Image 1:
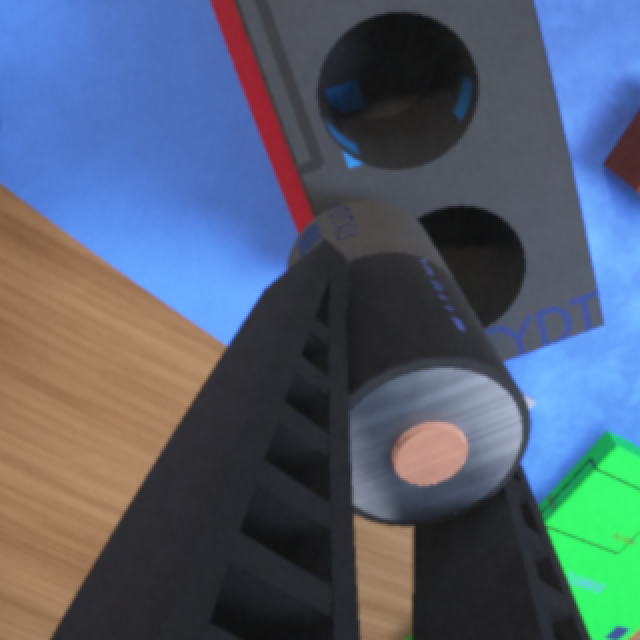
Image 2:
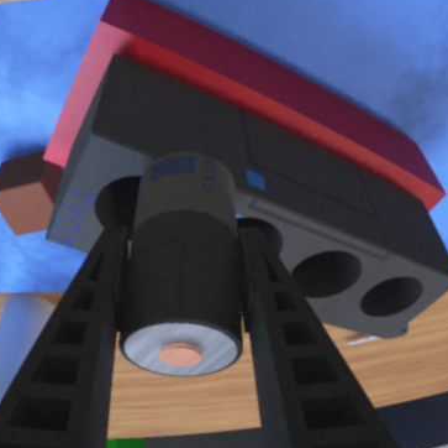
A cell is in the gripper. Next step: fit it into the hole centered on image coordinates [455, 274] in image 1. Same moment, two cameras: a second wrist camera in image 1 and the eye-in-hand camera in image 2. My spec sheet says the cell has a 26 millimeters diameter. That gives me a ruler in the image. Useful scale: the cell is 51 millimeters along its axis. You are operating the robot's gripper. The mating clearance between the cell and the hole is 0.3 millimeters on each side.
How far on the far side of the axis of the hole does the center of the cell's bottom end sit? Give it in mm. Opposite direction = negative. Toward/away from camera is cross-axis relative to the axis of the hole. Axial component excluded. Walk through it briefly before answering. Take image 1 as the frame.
Image 1: tip at [361, 269], hole at [455, 274]
Image 2: tip at [187, 187], hole at [139, 211]
Let g be the gap along the axis, d the offset away from image 1's camera, and s the offset to the right in image 1
s ≈ -15.3 mm
In image 1 it looks -8.0 mm out along the axis: 0.49 g + 0.87 d + 0.1 s = -8.0
In image 2 it looks -7.6 mm out along the axis: 0.69 g - 0.22 d + 0.69 s = -7.6
Solving: g = 1.6 mm, d = -8.4 mm
Final answer: -8.4

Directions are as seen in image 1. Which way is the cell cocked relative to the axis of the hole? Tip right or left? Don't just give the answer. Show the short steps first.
Tip at [361, 269]
50 mm back along its center line: [428, 450]
If it were straight, that would be at [407, 451]
The difference has a component of 19.8 px right
At about 8.42 px/mm, that's 19.8 / 8.42 = 2.4 mm
Its tail end leans asin(2.4 / 50) = 3° that way, so its tip points left
Final answer: left

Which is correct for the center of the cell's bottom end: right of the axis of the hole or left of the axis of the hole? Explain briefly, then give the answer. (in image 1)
Tip at [361, 269], hole at [455, 274]
Gap along the axis ≈ 1.6 mm
Pushed straight in, it lands at [360, 265]
Its miss has a component of 86.1 px left
Scale that way ≈ 5.63 px/mm
Offset = 86.1 / 5.63 = 15.3 mm
Final answer: left

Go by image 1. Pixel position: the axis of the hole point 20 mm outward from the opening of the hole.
[482, 329]

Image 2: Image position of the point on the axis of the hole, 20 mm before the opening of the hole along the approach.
[134, 263]

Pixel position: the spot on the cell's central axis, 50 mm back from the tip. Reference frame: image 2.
[180, 352]

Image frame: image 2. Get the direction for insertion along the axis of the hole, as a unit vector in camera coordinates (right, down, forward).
[-0.04, -0.67, 0.74]

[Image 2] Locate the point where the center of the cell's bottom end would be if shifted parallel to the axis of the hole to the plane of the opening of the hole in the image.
[187, 184]

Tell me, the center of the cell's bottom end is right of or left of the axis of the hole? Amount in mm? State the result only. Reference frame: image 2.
right, 13.3 mm
